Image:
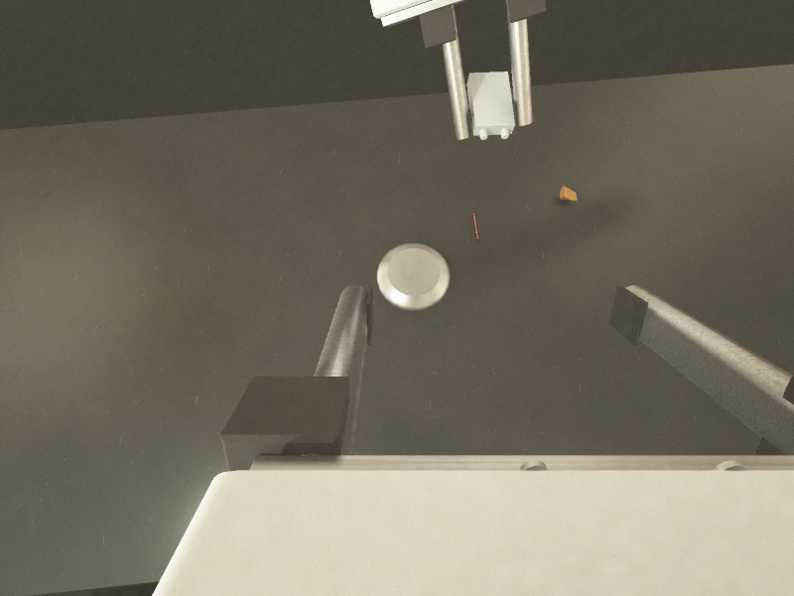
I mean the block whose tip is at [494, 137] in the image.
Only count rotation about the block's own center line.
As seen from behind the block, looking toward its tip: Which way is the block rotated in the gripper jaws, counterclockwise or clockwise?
counterclockwise

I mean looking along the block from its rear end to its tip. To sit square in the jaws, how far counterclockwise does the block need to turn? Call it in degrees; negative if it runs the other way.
-18

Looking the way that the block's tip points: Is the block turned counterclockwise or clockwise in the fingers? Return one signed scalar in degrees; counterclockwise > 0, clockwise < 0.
18

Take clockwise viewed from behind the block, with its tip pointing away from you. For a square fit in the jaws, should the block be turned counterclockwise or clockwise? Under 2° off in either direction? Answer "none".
clockwise

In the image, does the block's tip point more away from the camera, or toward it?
toward
